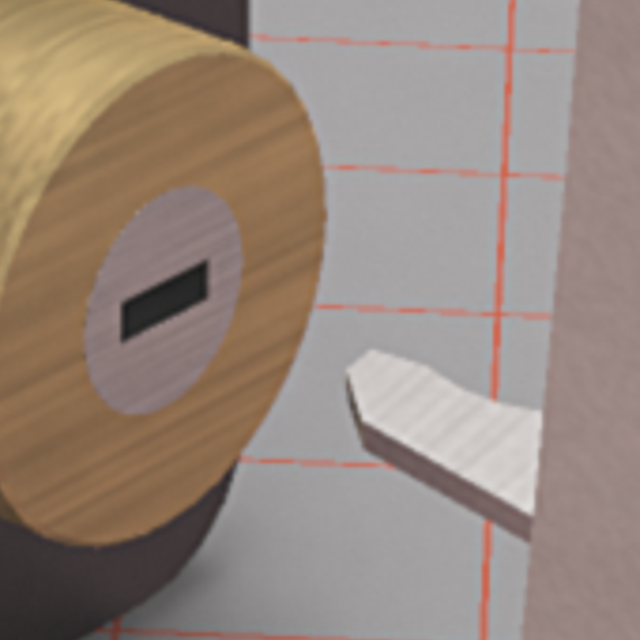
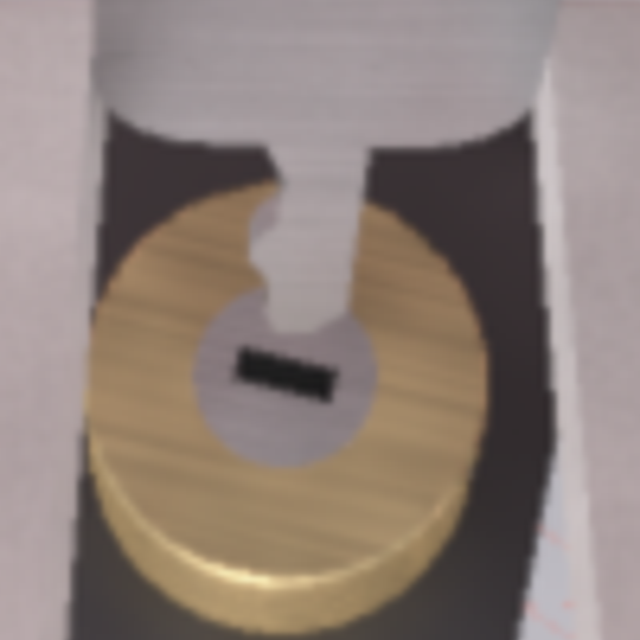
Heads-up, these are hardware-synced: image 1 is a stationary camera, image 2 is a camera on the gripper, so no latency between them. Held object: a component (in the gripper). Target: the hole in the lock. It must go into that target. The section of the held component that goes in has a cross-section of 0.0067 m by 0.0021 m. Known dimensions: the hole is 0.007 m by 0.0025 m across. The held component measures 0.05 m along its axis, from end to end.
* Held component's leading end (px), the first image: [359, 374]
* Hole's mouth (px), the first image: [164, 300]
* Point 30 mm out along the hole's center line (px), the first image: [618, 484]
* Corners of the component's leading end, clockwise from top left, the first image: [346, 370], [371, 349], [372, 379], [347, 400]
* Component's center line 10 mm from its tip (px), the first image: [510, 459]
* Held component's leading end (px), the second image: [291, 318]
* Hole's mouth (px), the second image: [285, 374]
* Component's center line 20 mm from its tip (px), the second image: [307, 165]
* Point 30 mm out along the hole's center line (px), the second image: [292, 219]
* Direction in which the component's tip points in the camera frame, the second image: [-0.06, 0.65, 0.76]
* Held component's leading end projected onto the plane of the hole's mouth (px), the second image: [287, 382]
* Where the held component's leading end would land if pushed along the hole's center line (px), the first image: [160, 294]
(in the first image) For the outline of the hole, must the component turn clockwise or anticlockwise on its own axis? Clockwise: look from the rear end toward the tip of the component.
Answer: Clockwise
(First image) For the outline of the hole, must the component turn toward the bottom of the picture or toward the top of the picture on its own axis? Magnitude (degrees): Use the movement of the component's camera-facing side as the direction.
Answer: 13.8 deg up
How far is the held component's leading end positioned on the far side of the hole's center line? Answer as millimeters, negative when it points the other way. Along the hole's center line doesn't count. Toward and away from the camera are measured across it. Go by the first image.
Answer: -0.5
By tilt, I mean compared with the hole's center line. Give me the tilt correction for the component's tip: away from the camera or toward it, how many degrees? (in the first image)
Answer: Away from the camera, 4.4°
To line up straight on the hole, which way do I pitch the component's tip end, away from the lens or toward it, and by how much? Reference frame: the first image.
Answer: Away from the lens, 4.4°
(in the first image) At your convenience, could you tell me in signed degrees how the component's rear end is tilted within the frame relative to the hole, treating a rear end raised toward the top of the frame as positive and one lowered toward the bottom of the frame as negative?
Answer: -6.4°
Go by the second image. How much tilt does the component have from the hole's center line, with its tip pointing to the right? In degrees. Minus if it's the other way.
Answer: -1.4
